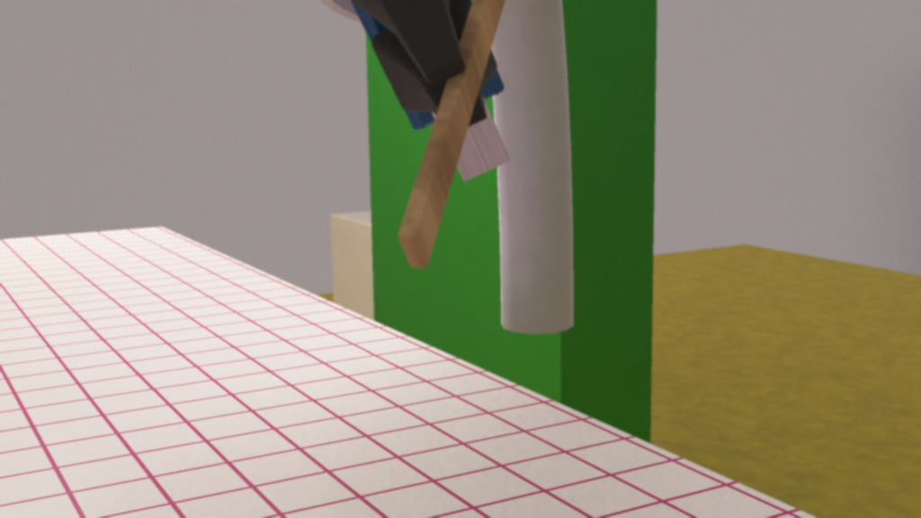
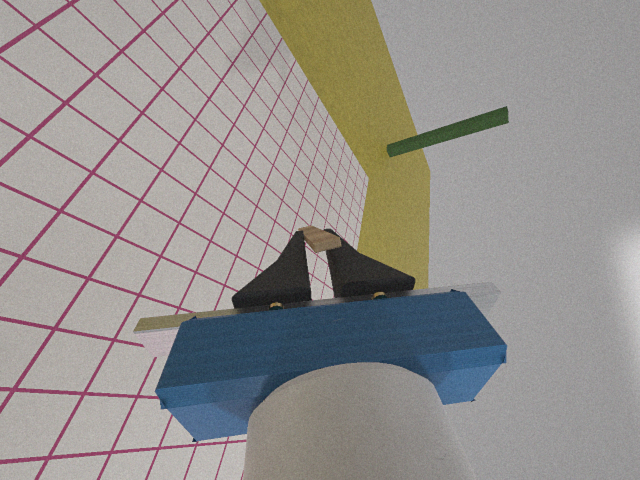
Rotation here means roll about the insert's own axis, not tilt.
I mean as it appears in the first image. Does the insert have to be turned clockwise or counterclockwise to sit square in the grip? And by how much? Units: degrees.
counterclockwise, 8.2°
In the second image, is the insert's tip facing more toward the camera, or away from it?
away
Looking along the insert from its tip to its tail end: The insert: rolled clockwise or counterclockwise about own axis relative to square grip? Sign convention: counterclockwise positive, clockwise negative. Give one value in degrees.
-8.2
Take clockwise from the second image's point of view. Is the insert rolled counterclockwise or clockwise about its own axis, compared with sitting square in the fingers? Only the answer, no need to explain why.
counterclockwise
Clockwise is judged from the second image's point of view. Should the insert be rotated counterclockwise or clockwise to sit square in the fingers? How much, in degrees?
clockwise, 8.2°
